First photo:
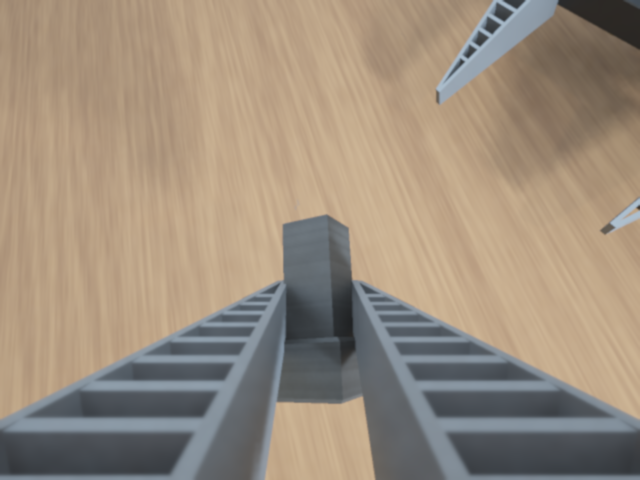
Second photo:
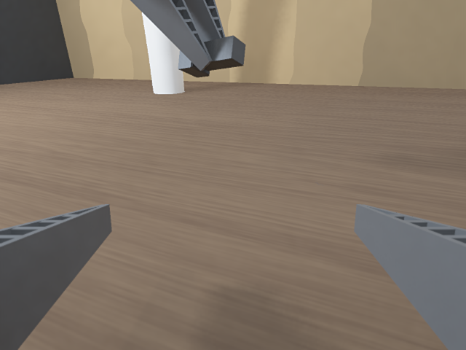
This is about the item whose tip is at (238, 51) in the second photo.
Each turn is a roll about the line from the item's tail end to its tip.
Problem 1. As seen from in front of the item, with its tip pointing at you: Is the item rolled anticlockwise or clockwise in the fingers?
Clockwise
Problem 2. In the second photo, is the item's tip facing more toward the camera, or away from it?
Toward
